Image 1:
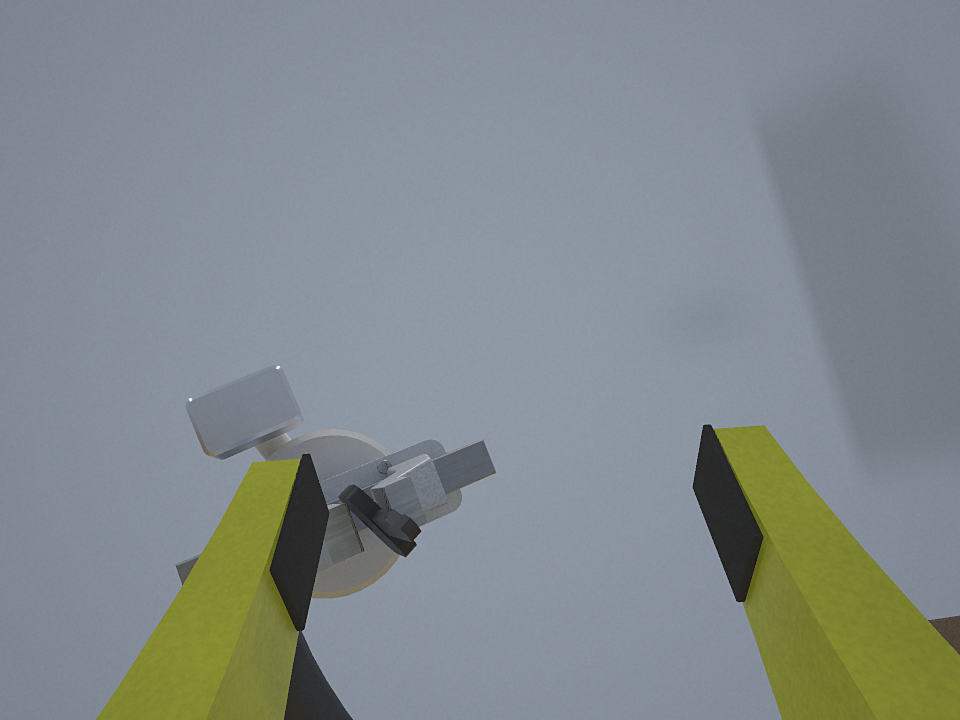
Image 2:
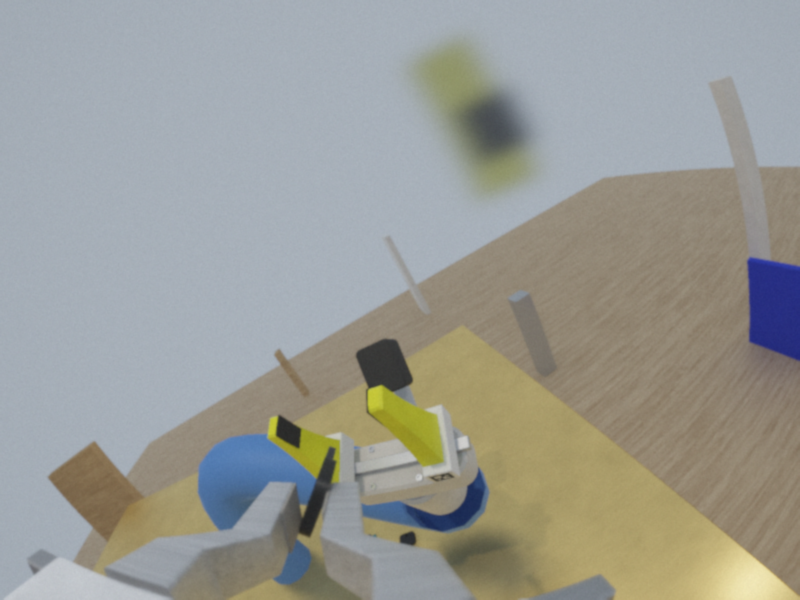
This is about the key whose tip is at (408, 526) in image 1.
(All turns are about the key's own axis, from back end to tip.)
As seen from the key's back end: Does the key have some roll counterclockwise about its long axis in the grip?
no

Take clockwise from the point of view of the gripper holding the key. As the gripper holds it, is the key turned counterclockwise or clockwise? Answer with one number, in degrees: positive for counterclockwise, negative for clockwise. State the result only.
-25

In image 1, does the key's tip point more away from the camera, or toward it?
toward
